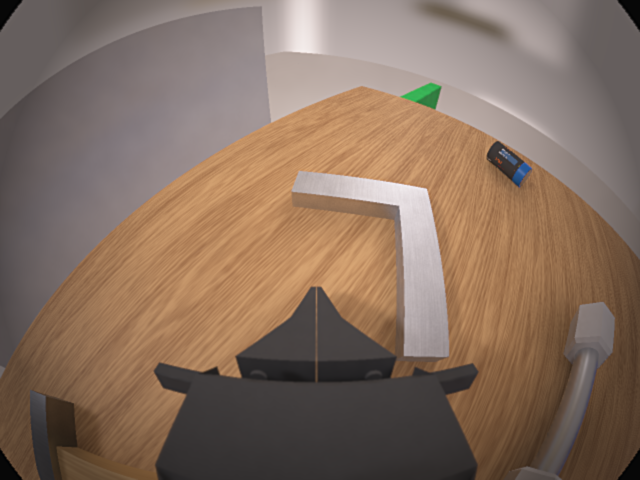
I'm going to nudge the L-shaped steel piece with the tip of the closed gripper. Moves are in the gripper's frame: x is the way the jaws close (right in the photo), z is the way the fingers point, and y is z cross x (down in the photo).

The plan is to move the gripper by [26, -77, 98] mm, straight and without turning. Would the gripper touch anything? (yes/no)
yes

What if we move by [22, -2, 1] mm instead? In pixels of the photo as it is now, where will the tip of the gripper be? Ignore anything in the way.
[353, 287]
